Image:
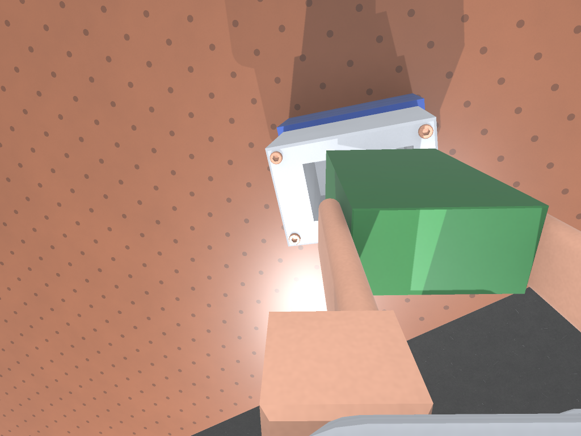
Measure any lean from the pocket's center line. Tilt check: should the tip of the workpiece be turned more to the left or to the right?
right
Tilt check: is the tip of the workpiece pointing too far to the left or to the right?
left
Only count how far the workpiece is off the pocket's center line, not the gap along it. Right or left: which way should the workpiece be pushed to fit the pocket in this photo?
It should be pushed to the left.
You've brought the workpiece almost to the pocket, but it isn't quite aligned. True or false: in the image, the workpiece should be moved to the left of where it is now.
True
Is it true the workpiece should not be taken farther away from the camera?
No
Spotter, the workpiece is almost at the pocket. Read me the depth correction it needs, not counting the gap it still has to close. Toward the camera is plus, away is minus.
-9.3 mm
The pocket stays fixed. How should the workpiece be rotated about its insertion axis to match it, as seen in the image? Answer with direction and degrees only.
counterclockwise 11 degrees
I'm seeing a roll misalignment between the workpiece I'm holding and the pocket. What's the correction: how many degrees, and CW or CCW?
11° CCW
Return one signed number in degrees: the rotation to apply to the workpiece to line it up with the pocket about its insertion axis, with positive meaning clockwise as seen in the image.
-11
